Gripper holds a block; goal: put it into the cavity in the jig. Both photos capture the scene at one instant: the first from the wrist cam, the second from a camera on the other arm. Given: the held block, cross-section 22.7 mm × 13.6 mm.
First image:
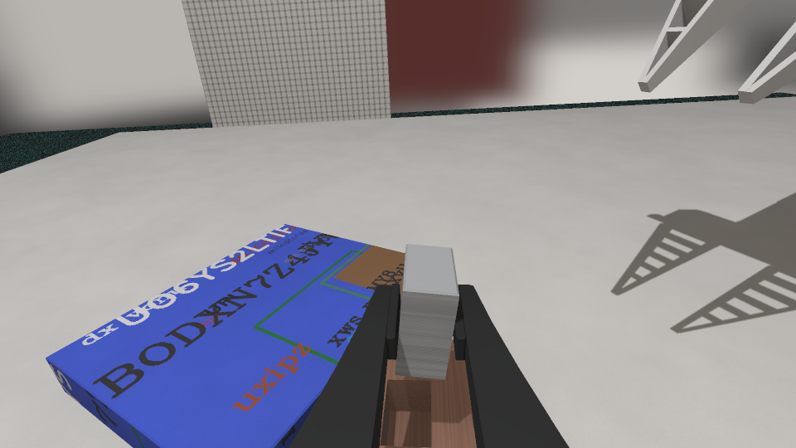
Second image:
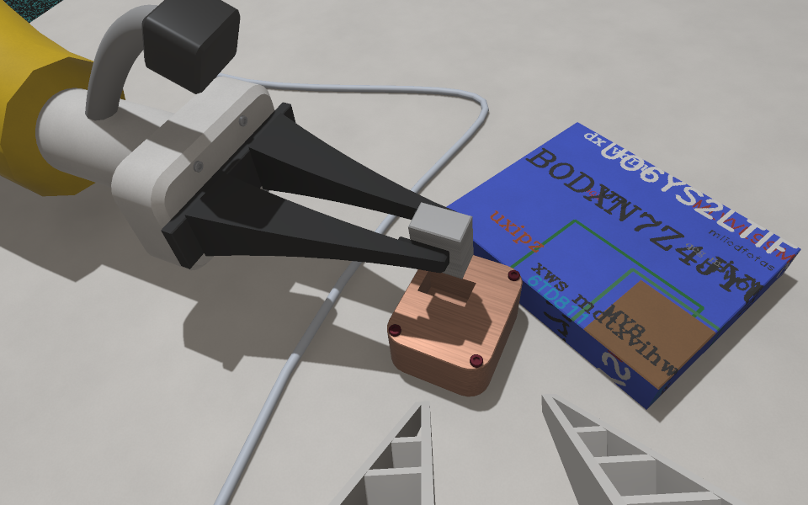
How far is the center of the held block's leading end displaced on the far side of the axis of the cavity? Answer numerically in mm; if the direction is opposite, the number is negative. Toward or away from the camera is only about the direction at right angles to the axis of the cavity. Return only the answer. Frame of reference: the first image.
0.4
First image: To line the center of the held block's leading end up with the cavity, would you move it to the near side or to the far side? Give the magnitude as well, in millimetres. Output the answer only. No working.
0.4 mm to the near side
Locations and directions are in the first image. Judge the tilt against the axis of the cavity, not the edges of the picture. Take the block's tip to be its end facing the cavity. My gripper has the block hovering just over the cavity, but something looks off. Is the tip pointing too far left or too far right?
Too far left.
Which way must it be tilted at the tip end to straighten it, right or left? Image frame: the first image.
right
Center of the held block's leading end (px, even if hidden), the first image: (419, 348)
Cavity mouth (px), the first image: (407, 410)
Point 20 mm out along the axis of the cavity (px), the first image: (405, 364)
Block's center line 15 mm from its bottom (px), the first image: (424, 307)
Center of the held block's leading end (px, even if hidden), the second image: (444, 260)
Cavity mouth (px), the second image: (446, 286)
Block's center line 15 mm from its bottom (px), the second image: (442, 240)
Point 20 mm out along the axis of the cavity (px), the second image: (446, 260)
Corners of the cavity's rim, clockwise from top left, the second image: (430, 267), (476, 283), (464, 307), (417, 290)
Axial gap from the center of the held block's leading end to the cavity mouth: 26.0 mm
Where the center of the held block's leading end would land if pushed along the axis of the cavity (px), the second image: (444, 294)
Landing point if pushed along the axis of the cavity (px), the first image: (421, 409)
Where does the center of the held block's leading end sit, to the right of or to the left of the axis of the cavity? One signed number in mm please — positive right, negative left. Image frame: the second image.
-1.2
